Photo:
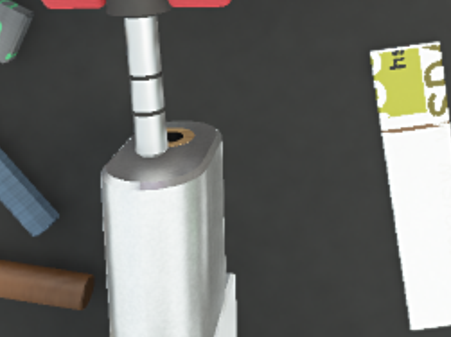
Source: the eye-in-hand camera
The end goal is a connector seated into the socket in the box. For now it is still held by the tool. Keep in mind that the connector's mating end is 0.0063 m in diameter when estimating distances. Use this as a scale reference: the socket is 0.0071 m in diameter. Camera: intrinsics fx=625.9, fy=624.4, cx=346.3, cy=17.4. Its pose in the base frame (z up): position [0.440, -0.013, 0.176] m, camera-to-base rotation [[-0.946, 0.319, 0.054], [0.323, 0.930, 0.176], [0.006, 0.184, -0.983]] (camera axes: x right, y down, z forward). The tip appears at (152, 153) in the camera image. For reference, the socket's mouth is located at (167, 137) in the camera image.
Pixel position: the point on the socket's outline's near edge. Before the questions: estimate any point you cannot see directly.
(167, 143)
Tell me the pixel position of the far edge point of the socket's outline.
(167, 131)
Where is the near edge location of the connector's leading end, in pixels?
(152, 157)
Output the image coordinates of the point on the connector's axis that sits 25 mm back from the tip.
(142, 35)
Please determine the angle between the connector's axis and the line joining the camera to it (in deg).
69 degrees
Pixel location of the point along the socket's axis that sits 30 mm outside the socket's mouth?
(162, 7)
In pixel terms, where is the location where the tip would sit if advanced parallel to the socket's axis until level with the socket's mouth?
(152, 159)
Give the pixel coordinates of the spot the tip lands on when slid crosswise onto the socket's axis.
(167, 131)
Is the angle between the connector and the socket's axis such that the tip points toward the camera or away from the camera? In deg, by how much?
Toward, 1 degree
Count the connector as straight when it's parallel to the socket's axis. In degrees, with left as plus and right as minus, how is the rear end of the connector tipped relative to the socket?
+2°
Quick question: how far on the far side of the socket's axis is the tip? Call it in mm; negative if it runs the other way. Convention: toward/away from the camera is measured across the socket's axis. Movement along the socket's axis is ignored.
-12
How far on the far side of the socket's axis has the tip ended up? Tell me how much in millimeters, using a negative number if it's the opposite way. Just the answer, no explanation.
-12
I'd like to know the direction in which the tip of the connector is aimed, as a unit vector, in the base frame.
[0.30, 0.95, 0.01]
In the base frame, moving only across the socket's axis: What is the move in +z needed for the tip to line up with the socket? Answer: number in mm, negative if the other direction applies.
-12
